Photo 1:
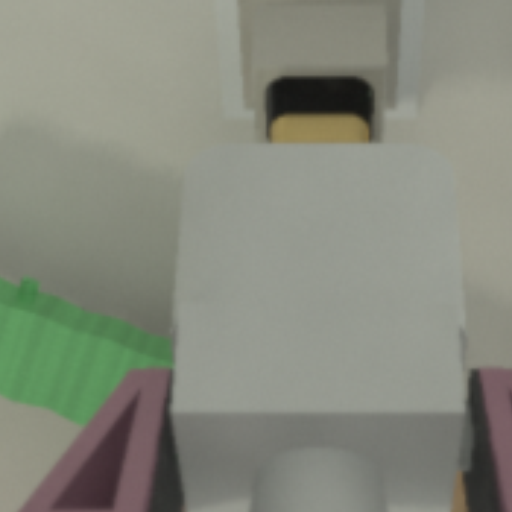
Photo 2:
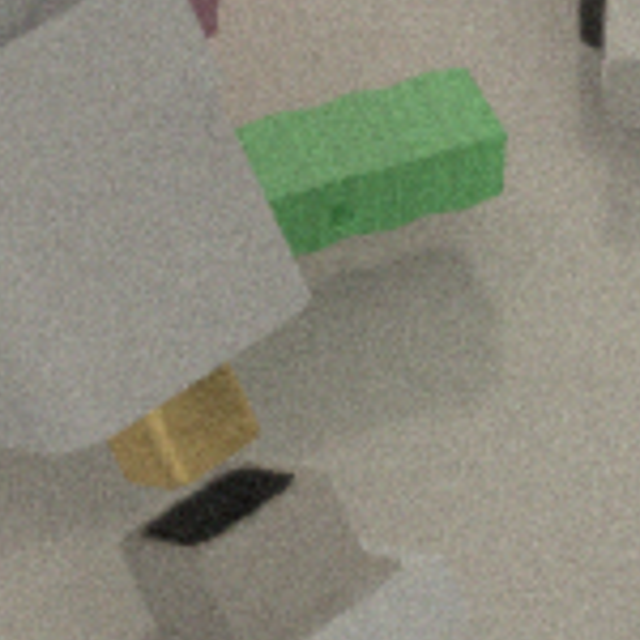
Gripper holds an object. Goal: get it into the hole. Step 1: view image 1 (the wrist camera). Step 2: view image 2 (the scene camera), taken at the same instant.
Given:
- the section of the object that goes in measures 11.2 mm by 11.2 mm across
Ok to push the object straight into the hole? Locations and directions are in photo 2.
Yes. It's lined up and straight, so guide it straight in.

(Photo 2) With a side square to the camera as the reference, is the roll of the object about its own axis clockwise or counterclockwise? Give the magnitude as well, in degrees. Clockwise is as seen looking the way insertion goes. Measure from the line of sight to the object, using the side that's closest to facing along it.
25 degrees counterclockwise
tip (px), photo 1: (319, 147)
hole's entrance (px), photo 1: (319, 115)
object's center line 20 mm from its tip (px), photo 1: (319, 280)
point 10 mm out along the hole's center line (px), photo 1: (319, 176)
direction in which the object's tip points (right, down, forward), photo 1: [0.00, -0.80, 0.61]
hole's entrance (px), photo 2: (218, 505)
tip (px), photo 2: (194, 457)
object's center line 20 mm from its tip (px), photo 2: (103, 270)
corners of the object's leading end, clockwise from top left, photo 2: (123, 482), (209, 424), (267, 431), (179, 491)
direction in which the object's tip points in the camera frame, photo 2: [0.41, 0.87, 0.28]
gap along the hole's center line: 5.3 mm
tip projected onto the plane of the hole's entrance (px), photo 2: (218, 505)
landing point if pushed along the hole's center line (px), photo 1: (319, 115)

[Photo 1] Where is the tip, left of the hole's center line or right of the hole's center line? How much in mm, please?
0.0 mm
